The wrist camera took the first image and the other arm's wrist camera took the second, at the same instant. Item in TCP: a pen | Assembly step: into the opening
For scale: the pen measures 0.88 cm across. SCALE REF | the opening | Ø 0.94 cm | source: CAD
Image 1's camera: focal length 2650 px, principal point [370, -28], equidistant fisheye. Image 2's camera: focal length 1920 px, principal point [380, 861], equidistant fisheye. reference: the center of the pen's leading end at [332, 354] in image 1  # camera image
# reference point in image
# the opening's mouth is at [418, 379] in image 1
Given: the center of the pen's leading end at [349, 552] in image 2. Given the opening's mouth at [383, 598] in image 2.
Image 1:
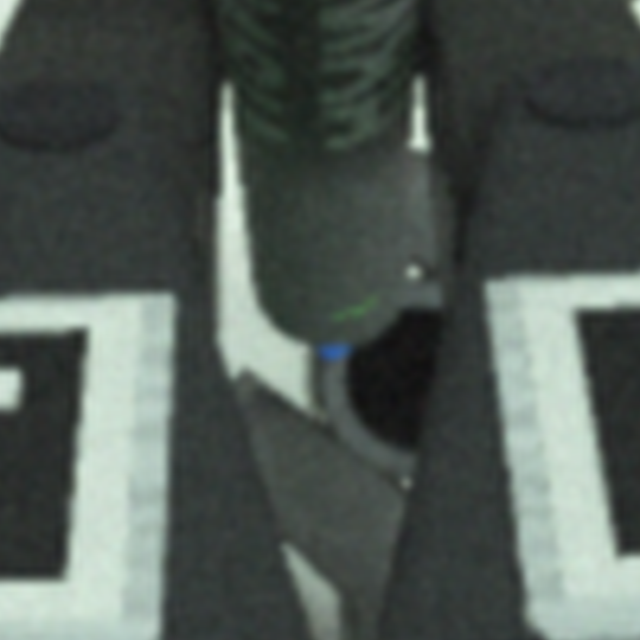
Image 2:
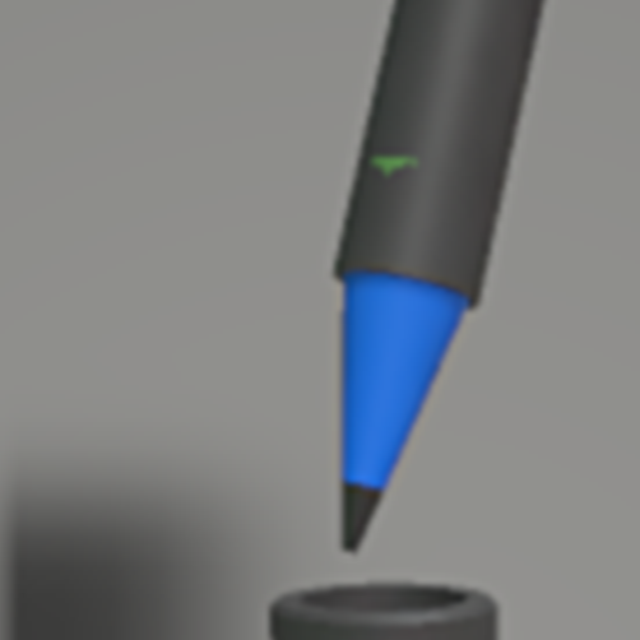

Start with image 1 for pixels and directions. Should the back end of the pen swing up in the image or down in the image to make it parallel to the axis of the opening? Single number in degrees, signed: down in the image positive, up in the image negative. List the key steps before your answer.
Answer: Leading end at [332, 354]
30 mm back along its center line: [325, 189]
If it were straight, that would be at [330, 353]
The difference has a component of 165.4 px up in the image
At about 19.69 px/mm, that's 165.4 / 19.69 = 8.4 mm
Its back end leans asin(8.4 / 30) = 16° that way, so its leading end points down in the image
So: 16
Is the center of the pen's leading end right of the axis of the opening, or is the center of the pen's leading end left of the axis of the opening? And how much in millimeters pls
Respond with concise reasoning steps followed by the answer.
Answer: Leading end at [332, 354], opening at [418, 379]
Gap along the axis ≈ 1.9 mm
Pushed straight in, it lands at [332, 354]
Its miss has a component of 85.9 px left
Scale that way ≈ 16.04 px/mm
Offset = 85.9 / 16.04 = 5.4 mm
So: 5.4 mm left
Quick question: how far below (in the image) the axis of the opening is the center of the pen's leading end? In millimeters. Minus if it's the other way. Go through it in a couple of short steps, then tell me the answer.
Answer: Leading end at [332, 354], opening at [418, 379]
Gap along the axis ≈ 1.9 mm
Pushed straight in, it lands at [332, 354]
Its miss has a component of 24.7 px up in the image
Scale that way ≈ 15.98 px/mm
Offset = 24.7 / 15.98 = 1.5 mm
So: -1.5
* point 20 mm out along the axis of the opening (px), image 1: [428, 382]
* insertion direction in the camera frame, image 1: [-0.01, 0.14, 0.99]
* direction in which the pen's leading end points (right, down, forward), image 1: [0.00, 0.42, 0.91]
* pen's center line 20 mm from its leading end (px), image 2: [420, 223]
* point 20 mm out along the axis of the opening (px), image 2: [378, 237]
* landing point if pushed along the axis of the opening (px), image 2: [349, 585]
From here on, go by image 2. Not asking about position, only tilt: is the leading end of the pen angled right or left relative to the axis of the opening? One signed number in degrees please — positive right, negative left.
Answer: -13
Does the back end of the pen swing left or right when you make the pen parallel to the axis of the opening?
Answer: left
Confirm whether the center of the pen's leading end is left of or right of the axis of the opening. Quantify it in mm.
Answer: 1.9 mm left
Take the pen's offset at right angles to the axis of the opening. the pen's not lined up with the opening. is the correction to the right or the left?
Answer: to the right
